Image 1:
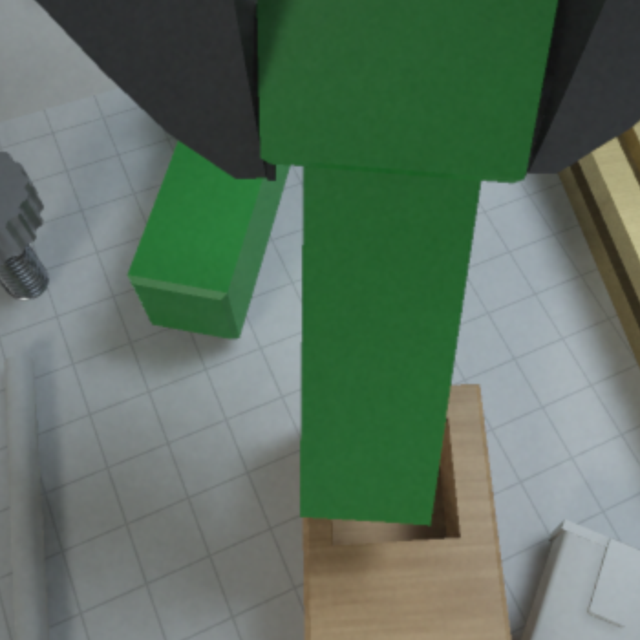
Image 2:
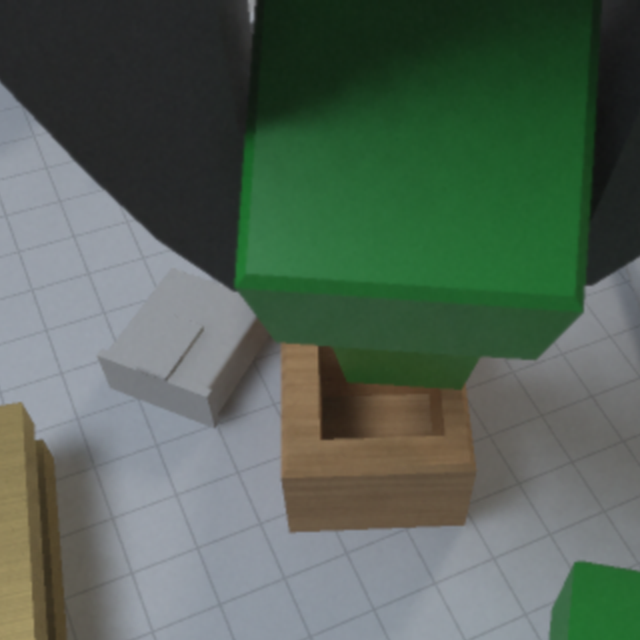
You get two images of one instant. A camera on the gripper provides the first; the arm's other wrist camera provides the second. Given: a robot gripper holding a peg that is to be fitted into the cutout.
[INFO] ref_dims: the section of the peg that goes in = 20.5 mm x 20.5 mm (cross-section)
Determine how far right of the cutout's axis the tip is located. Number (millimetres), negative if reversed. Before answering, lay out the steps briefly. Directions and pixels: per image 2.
Tip at [408, 330], cutout at [379, 387]
Gap along the axis ≈ 12.2 mm
Pushed straight in, it lands at [405, 371]
Its miss has a component of 24.7 px right
Scale that way ≈ 5.24 px/mm
Offset = 24.7 / 5.24 = 4.7 mm
Answer: 4.7
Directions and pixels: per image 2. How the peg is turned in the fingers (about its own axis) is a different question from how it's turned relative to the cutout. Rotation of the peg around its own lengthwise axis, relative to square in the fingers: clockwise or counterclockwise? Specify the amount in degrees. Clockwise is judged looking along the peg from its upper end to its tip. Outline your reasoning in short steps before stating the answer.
Across its tip, its midline runs from [357, 327] to [458, 333]
Square in the fingers, that would run from [357, 332] to [458, 328]
So it's rolled about 6° clockwise
Answer: Clockwise, 6 deg
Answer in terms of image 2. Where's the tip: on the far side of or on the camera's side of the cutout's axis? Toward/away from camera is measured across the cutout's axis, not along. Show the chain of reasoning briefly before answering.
Image 2: tip at [408, 330], cutout at [379, 387]
Image 1: tip at [367, 479], cutout at [392, 478]
Let g be the gap along the axis, d the offset away from image 2's camera, and s the offset to the right in image 2
s ≈ 4.7 mm
In image 2 it looks 10.3 mm out along the axis: 0.59 g + 0.8 d - 0.02 s = 10.3
In image 1 it looks -0.9 mm out along the axis: 0.28 g - 0.95 d - 0.14 s = -0.9
Solving: g = 12.3 mm, d = 3.9 mm
Answer: Far side
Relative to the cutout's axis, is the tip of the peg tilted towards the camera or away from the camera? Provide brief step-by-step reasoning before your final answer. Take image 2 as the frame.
If it were straight, the peg would be seen about 40° from end-on
It's seen about 11° from end-on
Its upper end leans 40 - 11 = 29° towards the camera, so its tip points away from the camera
Answer: Away
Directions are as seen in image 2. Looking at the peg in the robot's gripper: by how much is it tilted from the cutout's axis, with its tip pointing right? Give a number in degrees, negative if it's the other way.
1
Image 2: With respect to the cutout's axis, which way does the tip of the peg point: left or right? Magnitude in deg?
Right, 1 deg
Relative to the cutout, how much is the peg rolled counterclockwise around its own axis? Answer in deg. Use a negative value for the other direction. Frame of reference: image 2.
-7
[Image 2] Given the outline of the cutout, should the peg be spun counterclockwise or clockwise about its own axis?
Counterclockwise
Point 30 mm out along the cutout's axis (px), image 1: [403, 423]
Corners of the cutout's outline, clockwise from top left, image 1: [328, 422], [448, 417], [460, 537], [332, 545]
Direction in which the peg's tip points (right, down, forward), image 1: [-0.08, 0.81, 0.58]
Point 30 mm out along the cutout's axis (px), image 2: [383, 275]
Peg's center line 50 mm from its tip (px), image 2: [413, 252]
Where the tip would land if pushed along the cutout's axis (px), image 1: [366, 498]
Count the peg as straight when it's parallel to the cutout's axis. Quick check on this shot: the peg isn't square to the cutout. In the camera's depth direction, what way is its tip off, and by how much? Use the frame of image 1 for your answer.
Toward the camera, 29°
